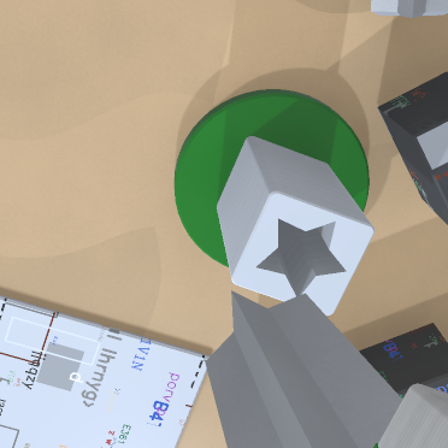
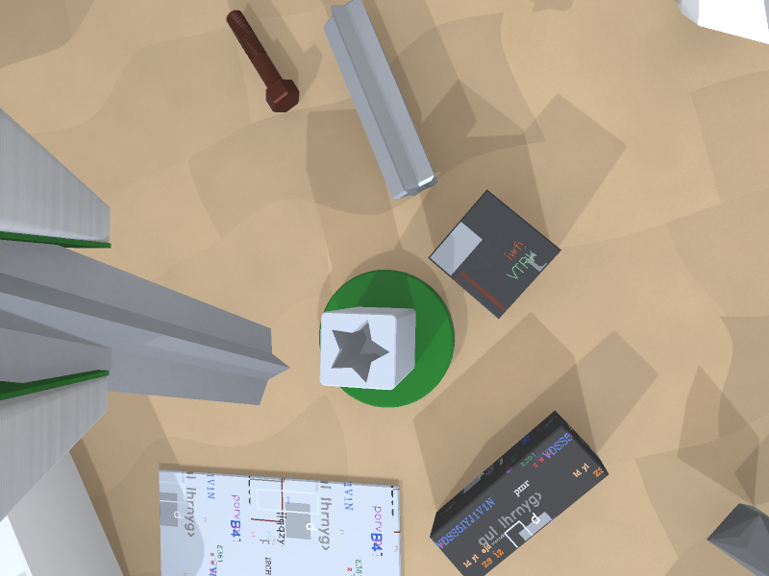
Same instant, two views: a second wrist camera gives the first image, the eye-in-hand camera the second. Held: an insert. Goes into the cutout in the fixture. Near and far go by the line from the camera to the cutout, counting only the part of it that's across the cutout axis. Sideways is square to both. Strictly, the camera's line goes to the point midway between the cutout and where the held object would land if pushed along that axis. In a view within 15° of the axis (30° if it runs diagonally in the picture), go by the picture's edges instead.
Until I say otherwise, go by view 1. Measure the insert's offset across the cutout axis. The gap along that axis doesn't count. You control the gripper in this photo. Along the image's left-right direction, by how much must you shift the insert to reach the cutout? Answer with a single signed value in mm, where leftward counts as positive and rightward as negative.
-12.3 mm
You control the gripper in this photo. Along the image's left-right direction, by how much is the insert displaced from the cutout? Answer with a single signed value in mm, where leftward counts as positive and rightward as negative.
+12.3 mm
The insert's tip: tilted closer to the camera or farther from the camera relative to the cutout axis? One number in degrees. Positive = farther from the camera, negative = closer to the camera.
14
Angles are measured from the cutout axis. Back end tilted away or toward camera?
toward
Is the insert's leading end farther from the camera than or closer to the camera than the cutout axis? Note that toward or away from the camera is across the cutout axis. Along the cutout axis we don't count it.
closer
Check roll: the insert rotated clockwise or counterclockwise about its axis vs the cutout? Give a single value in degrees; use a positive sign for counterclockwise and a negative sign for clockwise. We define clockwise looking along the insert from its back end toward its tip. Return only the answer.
0
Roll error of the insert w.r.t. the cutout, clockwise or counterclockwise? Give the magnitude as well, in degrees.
0°
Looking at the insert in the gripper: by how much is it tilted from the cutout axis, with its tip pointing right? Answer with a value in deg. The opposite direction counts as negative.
-7
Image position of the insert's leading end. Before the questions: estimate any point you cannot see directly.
x=264, y=341
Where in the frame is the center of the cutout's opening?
x=302, y=255
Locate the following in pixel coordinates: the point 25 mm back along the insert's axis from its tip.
x=304, y=414
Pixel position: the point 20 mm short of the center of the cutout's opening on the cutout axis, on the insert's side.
x=325, y=306
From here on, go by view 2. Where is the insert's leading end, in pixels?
x=256, y=366
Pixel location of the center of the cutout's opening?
x=357, y=350
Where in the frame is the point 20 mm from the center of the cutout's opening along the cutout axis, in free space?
x=338, y=359
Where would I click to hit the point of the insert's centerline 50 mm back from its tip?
x=107, y=330
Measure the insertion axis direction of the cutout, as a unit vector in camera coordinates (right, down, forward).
[0.22, -0.01, 0.98]
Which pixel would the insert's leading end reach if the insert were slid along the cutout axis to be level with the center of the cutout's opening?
x=310, y=347
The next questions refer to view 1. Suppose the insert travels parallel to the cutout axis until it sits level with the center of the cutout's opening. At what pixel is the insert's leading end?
x=236, y=232
